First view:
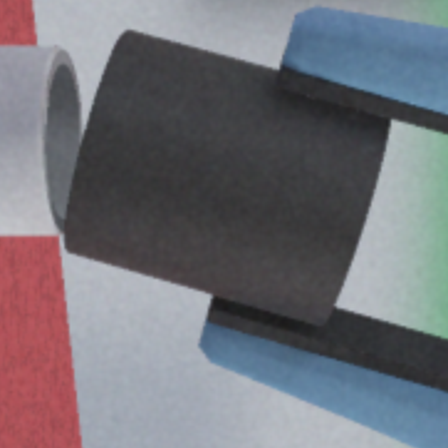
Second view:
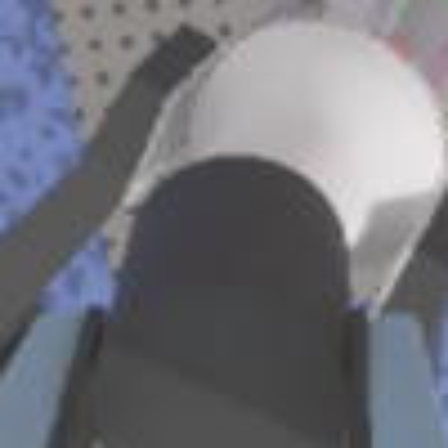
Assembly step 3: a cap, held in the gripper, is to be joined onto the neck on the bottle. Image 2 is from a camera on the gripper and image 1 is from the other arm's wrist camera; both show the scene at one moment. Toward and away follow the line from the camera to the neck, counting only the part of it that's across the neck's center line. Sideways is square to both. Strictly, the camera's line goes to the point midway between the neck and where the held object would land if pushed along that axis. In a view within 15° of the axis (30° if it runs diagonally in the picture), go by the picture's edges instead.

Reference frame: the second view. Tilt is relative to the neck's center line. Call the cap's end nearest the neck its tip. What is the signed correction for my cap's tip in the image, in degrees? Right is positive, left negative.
14°

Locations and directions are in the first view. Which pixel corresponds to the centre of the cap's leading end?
[96, 142]

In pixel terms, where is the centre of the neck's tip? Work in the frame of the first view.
[64, 141]

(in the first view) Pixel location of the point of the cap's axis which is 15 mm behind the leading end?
[238, 182]

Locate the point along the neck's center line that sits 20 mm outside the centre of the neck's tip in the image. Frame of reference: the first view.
[261, 141]

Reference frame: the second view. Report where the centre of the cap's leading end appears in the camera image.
[238, 255]

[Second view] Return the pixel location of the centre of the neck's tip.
[247, 242]

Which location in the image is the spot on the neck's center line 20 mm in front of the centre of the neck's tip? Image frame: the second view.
[179, 336]

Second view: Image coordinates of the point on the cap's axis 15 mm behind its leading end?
[228, 332]

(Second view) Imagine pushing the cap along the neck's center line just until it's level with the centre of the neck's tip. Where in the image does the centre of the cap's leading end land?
[248, 240]

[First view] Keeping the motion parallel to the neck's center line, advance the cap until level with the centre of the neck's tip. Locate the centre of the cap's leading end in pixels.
[64, 142]

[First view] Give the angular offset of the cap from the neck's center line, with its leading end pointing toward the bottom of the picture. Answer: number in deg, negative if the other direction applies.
-15

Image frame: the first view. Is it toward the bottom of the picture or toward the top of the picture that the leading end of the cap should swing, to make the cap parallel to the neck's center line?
Down
